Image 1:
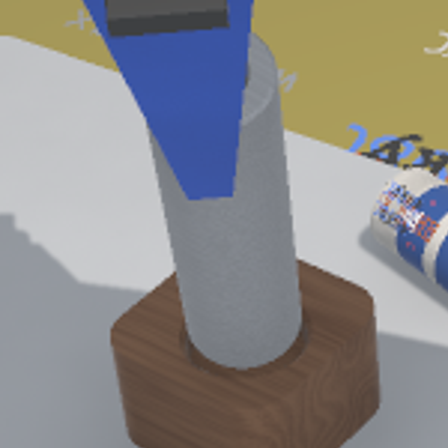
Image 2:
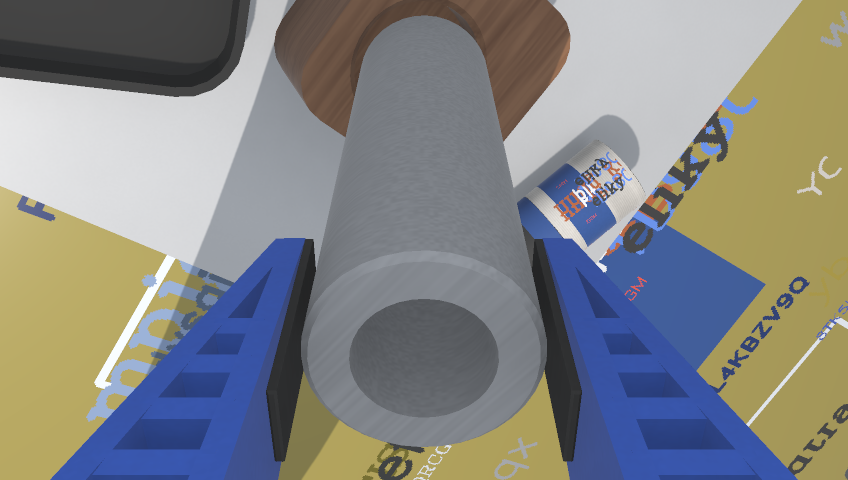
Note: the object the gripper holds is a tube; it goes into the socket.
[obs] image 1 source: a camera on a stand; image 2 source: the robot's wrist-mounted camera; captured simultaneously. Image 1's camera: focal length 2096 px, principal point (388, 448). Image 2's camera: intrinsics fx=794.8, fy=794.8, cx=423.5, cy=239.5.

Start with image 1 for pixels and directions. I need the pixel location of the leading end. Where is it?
(243, 317)
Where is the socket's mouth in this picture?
(245, 333)
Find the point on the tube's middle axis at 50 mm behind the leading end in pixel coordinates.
(228, 215)
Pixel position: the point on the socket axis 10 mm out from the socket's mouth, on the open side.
(242, 304)
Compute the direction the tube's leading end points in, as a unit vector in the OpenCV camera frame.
[0.01, 0.44, 0.90]
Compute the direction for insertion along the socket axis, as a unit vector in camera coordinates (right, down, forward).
[0.05, 0.72, 0.69]
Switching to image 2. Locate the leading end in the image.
(424, 79)
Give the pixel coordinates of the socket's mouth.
(420, 70)
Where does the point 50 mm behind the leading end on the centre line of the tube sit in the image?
(424, 167)
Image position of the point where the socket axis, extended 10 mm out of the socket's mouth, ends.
(434, 82)
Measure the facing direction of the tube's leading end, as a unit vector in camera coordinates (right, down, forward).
[0.00, -0.50, 0.87]
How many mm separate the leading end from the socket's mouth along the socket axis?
7 mm
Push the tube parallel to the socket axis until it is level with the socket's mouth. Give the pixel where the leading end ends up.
(414, 71)
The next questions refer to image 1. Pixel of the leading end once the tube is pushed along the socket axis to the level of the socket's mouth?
(246, 337)
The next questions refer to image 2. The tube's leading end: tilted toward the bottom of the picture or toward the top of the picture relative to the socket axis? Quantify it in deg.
0°
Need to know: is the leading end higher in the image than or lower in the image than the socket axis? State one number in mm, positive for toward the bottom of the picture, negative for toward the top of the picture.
0
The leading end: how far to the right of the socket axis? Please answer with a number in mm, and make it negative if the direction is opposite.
-2
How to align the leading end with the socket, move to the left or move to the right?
right
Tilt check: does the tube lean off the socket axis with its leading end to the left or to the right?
right
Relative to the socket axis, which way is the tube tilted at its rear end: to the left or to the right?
left
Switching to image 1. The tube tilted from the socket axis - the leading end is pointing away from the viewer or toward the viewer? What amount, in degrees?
away, 20°
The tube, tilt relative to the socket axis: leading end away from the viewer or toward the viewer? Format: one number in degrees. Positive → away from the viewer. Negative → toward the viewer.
20
